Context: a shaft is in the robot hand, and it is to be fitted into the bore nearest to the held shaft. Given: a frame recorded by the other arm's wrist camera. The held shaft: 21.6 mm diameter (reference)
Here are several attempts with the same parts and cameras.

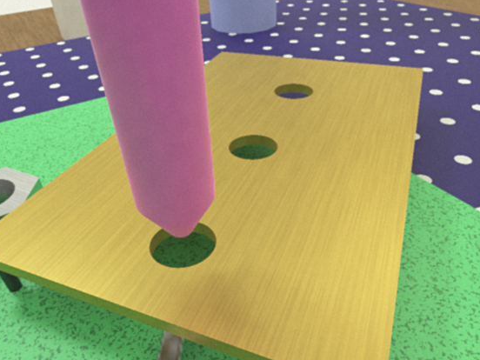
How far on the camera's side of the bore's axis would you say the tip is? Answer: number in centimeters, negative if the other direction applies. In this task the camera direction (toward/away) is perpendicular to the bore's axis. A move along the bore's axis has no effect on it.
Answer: 0.96
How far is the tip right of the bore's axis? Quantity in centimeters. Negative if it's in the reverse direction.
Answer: 0.03
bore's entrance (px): [182, 242]
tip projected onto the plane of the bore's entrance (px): [187, 263]
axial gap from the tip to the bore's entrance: 1.44 cm

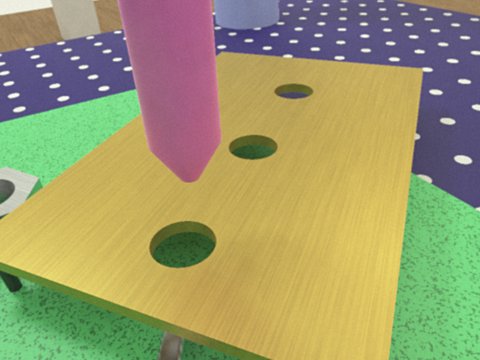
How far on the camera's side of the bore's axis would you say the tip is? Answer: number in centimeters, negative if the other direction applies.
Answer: -0.71
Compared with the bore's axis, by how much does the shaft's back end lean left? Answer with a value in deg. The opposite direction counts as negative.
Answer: 0
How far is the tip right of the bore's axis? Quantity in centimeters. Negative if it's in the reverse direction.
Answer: 0.56
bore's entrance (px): [182, 242]
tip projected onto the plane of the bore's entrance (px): [197, 226]
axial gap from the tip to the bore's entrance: 2.10 cm

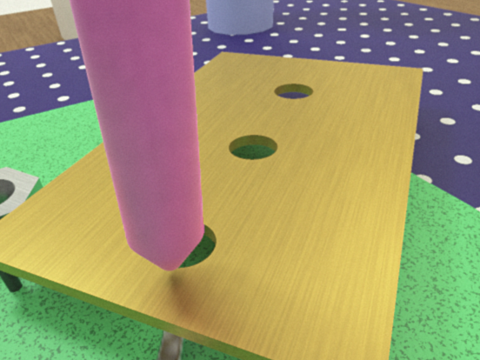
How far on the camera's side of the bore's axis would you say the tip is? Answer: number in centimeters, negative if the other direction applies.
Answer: 1.17
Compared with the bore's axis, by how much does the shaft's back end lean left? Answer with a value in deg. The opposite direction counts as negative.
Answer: -3
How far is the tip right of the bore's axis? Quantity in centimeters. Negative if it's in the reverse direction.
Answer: -0.51
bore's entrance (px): [182, 242]
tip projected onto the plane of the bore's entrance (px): [172, 271]
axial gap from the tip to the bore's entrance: 0.40 cm

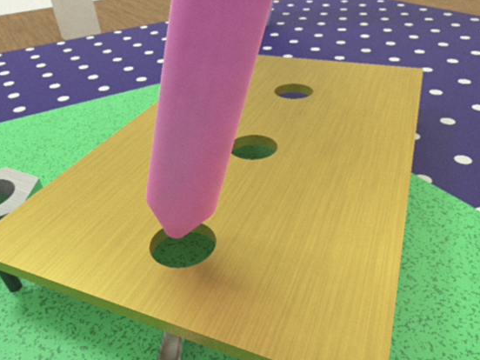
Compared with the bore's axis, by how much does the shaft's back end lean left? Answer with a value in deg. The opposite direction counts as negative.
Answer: -16
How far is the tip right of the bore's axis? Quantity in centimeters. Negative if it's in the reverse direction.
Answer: -0.18
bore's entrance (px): [182, 242]
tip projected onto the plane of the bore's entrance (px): [177, 243]
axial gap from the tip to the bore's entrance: 0.56 cm

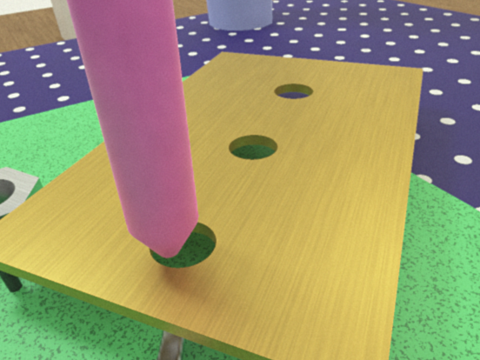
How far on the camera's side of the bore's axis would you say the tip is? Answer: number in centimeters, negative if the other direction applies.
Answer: 0.33
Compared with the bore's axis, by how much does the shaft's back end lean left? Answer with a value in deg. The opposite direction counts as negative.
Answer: -1
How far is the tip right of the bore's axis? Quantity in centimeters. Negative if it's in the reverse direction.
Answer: -0.49
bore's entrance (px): [182, 242]
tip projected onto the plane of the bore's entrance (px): [169, 252]
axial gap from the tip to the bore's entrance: 0.10 cm

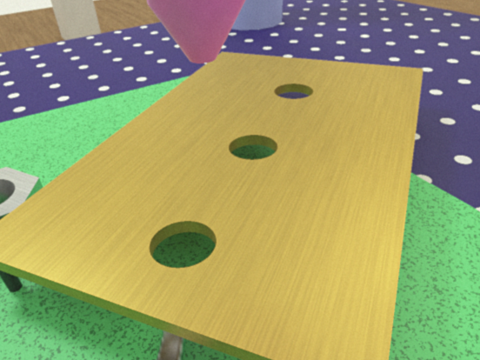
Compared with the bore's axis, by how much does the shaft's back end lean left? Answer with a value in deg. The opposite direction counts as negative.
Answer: 0
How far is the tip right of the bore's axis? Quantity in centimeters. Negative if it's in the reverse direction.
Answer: 1.23
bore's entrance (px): [182, 242]
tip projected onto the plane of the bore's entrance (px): [219, 239]
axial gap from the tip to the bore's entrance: 5.94 cm

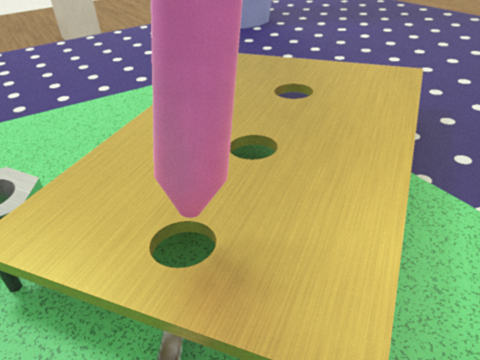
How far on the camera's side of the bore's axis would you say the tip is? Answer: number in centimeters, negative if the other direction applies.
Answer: 0.08
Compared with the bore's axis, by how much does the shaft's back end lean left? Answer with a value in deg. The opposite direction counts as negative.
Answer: -9
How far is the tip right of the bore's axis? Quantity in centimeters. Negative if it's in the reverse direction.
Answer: 0.37
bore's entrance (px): [182, 242]
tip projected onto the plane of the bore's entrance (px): [194, 242]
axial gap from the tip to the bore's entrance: 1.31 cm

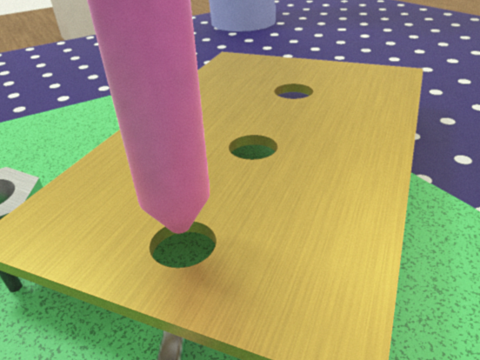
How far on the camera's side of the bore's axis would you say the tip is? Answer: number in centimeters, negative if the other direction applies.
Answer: 0.00
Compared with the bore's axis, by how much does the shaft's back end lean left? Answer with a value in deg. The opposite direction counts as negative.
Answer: 0
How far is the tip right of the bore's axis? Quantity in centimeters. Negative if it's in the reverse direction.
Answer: 0.00
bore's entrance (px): [182, 242]
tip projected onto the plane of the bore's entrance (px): [182, 242]
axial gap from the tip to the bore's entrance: 0.73 cm
